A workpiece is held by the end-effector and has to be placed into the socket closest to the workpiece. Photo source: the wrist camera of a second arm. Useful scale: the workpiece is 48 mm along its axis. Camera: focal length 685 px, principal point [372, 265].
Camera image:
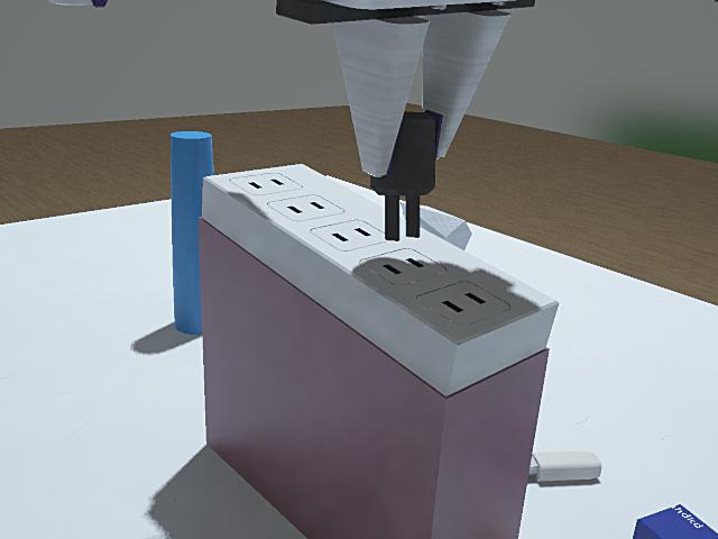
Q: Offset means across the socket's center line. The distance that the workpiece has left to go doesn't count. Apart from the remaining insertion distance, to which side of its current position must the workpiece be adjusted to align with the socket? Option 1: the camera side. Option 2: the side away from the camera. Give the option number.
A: 1

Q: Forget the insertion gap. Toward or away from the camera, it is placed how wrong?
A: Too far away from the camera

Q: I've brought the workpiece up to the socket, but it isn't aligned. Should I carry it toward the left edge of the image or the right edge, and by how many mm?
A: The right edge, 2.2 mm

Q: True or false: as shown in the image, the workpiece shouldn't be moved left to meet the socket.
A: True

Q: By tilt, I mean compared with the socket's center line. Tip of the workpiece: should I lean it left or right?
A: Left.

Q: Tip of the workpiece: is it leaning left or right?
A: Right.

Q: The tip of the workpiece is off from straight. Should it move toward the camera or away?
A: away

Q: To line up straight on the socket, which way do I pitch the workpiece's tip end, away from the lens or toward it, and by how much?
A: Away from the lens, 16°

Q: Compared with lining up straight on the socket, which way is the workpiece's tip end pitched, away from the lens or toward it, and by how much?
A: Toward the lens, 16°
